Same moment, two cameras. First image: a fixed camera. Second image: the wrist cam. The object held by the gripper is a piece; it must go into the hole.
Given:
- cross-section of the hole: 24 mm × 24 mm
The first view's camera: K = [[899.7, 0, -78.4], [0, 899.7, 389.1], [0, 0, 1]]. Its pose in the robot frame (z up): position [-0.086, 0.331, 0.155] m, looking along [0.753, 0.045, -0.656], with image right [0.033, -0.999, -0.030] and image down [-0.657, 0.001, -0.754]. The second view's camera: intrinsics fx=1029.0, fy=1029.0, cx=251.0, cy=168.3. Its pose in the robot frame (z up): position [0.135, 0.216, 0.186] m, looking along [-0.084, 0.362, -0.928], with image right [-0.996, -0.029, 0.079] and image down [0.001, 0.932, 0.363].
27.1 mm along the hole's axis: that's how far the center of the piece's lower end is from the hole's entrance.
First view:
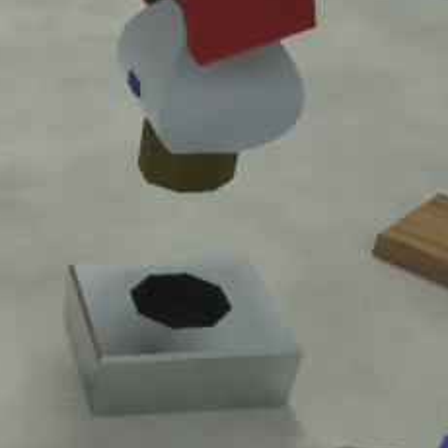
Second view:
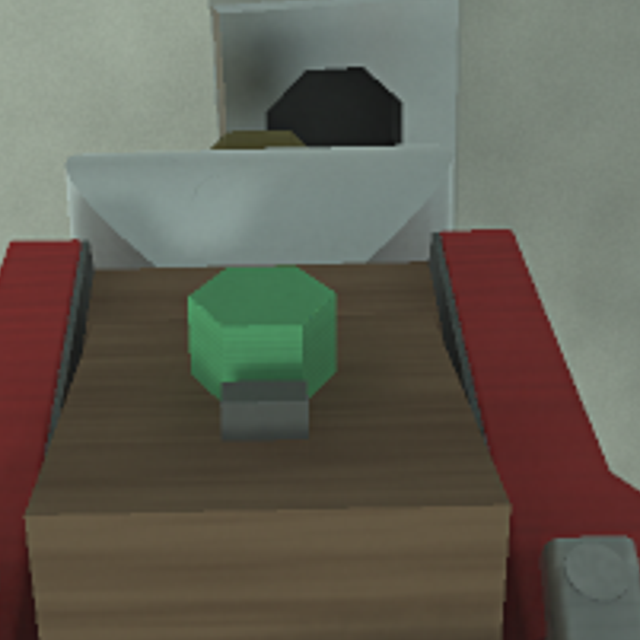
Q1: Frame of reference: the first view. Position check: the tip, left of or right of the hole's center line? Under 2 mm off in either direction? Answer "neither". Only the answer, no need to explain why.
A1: left
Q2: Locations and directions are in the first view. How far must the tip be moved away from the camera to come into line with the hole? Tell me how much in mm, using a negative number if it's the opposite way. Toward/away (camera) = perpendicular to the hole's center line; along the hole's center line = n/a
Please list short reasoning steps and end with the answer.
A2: The first view: tip at (184, 175), hole at (180, 299)
The second view: tip at (259, 197), hole at (335, 134)
Let g be the gap along the axis, d the offset away from the first view's camera, and s the offset to the right in the first view
s ≈ -4.6 mm
In the first view it looks 30.7 mm out along the axis: 0.83 g + 0.56 d + 0.01 s = 30.7
In the second view it looks 3.7 mm out along the axis: 0.37 g - 0.63 d - 0.69 s = 3.7
Solving: g = 26.9 mm, d = 15.0 mm
Final answer: -15.0
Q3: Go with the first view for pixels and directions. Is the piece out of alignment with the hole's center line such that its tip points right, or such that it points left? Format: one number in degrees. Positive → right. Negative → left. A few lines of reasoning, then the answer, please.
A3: Tip at (184, 175)
20 mm back along its center line: (198, 95)
If it were straight, that would be at (197, 97)
The difference has a component of 0.1 px left
At about 4.37 px/mm, that's 0.1 / 4.37 = 0.0 mm
Its rear end leans asin(0.0 / 20) = 0° that way
Final answer: 0
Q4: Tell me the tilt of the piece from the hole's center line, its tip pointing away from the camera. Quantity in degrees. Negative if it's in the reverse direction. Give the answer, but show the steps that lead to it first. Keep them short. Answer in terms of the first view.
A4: If it were straight, the piece would be seen about 63° from end-on
It's seen about 68° from end-on
Its rear end leans 68 - 63 = 5° farther from the camera, so its tip points closer to the camera
Final answer: -5
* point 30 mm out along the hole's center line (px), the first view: (200, 195)
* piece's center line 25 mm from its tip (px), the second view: (261, 270)
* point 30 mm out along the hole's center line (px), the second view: (366, 202)
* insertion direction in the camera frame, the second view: [-0.08, -0.36, 0.93]
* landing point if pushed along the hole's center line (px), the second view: (246, 136)
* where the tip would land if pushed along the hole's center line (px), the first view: (168, 266)
